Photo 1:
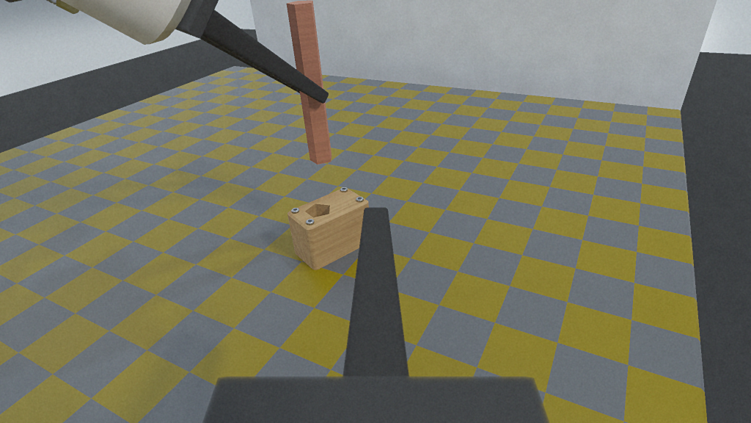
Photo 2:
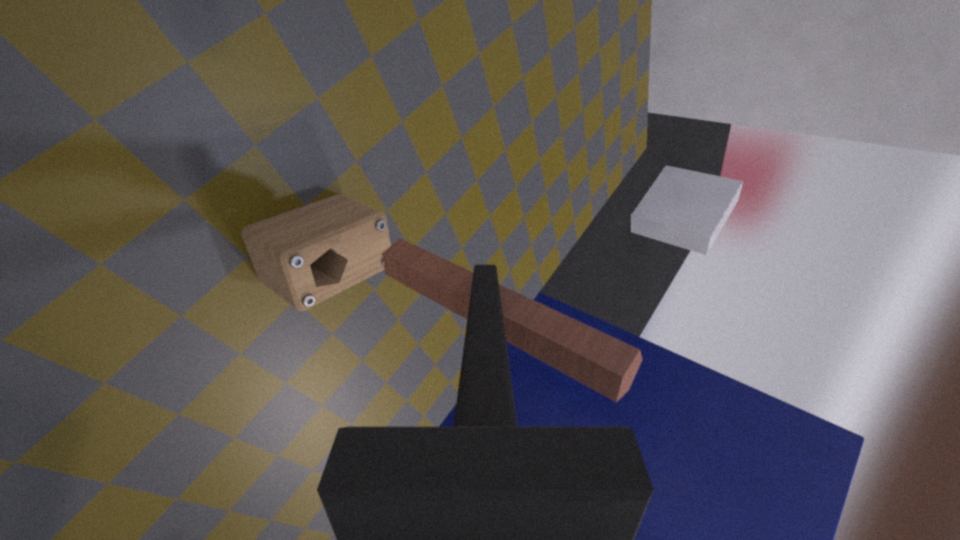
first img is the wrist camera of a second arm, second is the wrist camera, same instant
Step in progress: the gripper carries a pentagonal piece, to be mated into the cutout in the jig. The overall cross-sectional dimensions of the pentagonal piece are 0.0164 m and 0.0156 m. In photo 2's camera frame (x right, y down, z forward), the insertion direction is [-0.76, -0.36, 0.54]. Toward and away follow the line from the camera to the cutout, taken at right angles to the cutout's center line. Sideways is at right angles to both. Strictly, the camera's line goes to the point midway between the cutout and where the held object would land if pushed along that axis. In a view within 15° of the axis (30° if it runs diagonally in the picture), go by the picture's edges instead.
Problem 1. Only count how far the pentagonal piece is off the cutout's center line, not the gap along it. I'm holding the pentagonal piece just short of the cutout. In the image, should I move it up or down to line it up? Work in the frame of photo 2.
down
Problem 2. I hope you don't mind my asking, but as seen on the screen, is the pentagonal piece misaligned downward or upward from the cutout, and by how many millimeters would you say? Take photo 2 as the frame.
Upward, 19 mm
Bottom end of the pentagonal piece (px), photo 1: (321, 159)
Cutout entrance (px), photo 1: (318, 210)
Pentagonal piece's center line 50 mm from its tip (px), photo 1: (312, 91)
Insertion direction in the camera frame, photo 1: [0.06, 0.83, 0.55]
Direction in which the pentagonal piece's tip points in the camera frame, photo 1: [0.06, 0.83, 0.55]
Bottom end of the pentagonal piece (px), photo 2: (396, 257)
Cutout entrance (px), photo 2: (329, 268)
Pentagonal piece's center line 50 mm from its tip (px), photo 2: (486, 303)
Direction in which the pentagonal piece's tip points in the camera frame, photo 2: [-0.76, -0.36, 0.54]
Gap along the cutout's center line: 32 mm
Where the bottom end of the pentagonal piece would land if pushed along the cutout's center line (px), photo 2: (352, 234)
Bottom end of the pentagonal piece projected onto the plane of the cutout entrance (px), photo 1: (326, 197)
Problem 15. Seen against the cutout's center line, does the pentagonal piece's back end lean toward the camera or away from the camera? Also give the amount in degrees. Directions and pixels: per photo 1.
0°
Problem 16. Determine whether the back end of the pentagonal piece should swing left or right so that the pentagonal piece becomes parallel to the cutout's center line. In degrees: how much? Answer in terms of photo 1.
0°
